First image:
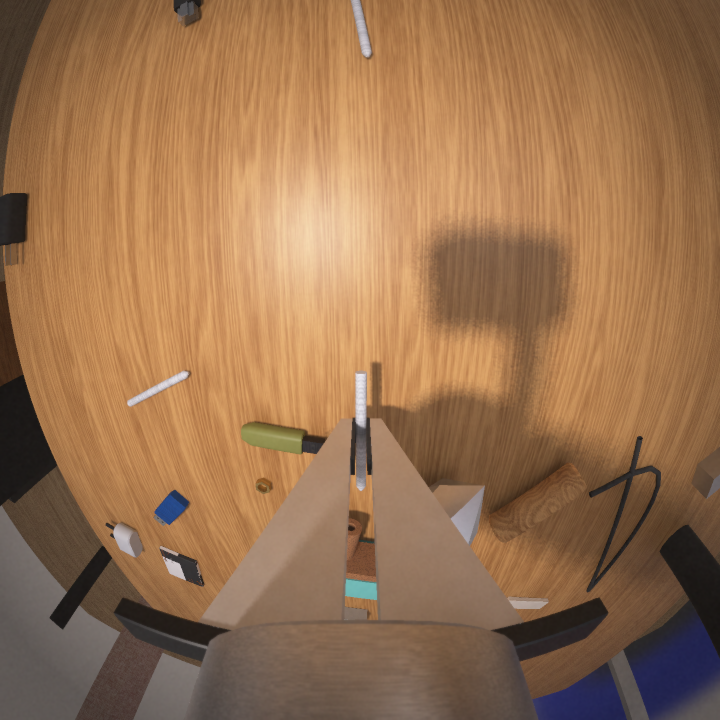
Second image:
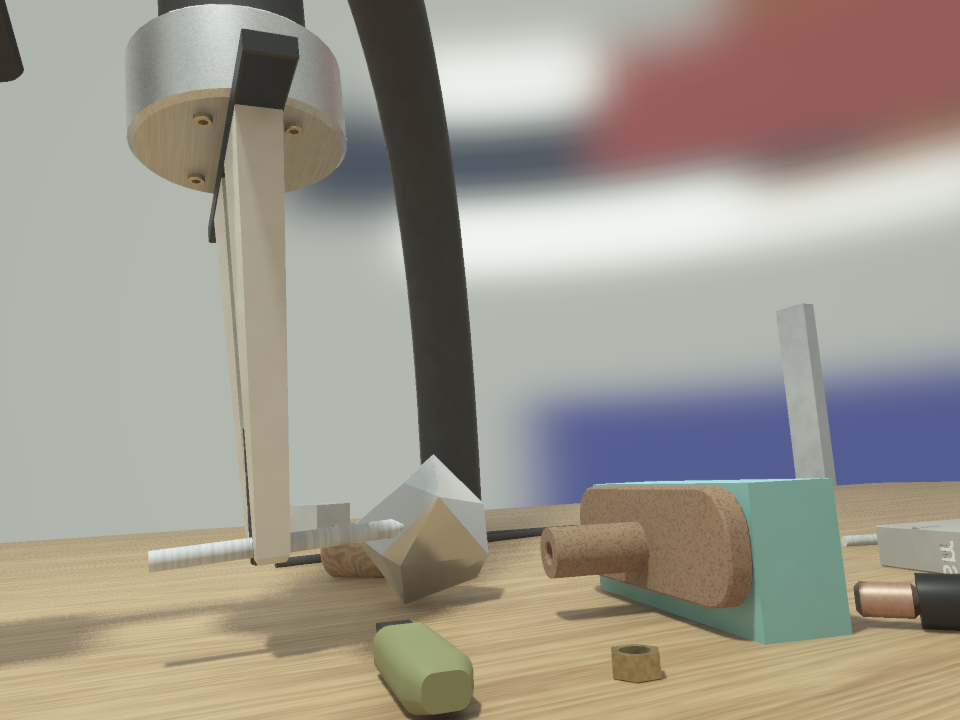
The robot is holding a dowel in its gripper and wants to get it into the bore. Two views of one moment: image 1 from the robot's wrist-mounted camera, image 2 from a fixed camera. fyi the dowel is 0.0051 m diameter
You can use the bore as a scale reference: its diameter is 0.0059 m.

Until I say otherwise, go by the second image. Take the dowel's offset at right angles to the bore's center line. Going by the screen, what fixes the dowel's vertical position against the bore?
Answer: Bring it lower

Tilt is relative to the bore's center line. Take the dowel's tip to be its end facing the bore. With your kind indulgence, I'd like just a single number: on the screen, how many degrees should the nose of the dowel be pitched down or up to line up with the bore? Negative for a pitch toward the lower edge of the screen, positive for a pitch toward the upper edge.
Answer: -4°

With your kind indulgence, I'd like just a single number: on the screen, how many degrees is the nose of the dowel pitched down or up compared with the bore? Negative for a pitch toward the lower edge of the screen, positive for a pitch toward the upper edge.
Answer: +4°

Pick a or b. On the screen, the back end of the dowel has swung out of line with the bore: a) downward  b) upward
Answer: a

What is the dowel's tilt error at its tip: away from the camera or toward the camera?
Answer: The tip is off by 10° away from the camera.
